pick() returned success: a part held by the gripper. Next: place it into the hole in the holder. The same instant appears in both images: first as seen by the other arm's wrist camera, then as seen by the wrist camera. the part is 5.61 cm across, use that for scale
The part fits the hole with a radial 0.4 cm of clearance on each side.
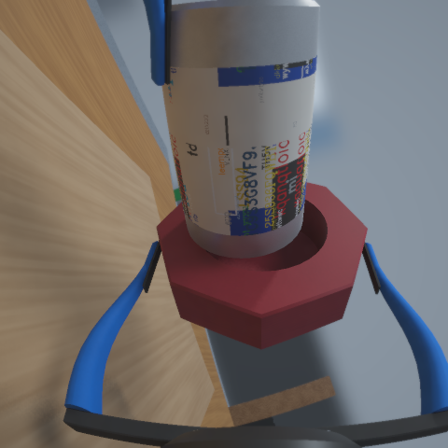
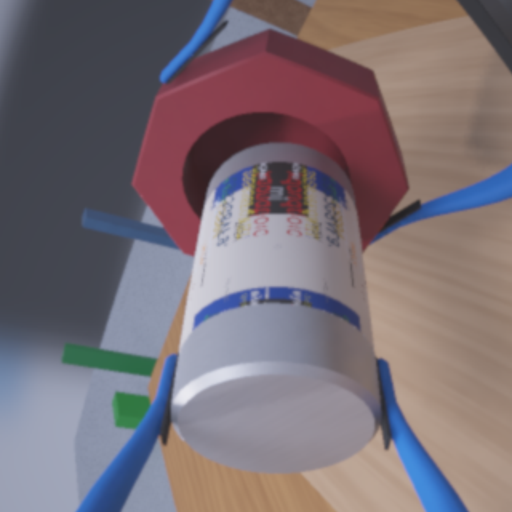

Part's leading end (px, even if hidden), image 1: [244, 219]
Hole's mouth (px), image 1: [262, 223]
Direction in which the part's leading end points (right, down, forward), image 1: [-0.01, 0.70, 0.72]
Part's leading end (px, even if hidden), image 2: [280, 202]
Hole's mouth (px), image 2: [265, 185]
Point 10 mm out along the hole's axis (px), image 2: [263, 201]
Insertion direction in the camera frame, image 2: [0.04, -0.82, 0.58]
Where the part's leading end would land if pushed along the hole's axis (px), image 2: [281, 199]
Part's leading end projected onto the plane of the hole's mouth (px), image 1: [244, 222]
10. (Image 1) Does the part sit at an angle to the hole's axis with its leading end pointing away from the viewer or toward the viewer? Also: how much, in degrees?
Away, 2.3°
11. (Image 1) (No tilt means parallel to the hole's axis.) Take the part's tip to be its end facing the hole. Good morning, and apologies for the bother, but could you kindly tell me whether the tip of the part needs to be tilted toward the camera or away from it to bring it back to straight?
Toward
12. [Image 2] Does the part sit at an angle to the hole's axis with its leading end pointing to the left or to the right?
Left
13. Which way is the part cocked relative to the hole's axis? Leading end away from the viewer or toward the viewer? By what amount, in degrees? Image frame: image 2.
Away, 1.3°
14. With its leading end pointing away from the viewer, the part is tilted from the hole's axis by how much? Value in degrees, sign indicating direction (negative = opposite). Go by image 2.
1.3
